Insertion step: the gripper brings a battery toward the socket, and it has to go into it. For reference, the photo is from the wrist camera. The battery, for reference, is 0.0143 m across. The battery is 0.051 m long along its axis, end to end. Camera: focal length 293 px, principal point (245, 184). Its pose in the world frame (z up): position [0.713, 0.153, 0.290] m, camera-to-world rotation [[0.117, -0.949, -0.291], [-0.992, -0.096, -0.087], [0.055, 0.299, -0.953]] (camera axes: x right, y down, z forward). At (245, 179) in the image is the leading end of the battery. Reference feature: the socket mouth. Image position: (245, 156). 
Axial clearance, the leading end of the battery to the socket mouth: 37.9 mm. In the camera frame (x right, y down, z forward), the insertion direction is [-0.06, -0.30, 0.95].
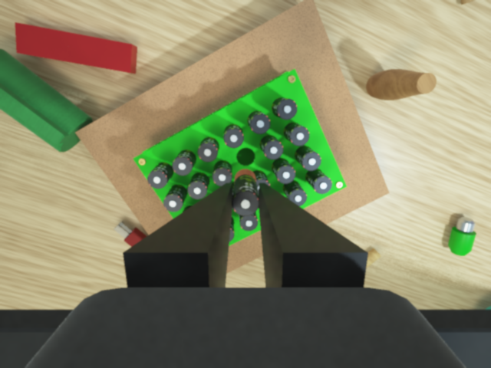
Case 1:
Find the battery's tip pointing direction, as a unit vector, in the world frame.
[-0.03, -0.05, -1.00]
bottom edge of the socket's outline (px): (245, 166)

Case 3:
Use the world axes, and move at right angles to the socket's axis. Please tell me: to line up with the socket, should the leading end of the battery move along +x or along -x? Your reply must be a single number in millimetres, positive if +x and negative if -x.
+7
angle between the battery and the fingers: 0°

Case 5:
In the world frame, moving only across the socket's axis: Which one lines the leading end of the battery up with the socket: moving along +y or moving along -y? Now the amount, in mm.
-y, 2 mm

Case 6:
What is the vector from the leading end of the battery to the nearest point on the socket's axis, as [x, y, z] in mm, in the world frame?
[7.4, -1.7, 0.0]

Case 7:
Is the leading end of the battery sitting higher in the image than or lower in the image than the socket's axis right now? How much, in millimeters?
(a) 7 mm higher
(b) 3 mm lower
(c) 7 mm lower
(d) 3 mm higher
c

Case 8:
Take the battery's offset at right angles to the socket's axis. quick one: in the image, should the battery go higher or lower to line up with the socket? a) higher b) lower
a
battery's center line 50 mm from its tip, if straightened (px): (250, 206)

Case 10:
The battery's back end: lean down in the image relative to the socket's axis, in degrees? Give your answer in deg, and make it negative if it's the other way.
-2

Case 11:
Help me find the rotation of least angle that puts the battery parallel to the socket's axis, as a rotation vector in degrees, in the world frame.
[3, -2, 0]
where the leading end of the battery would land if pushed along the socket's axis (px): (242, 165)
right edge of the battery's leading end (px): (255, 179)

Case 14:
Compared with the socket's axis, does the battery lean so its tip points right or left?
right
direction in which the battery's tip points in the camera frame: [0.00, -0.27, 0.96]
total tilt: 3°
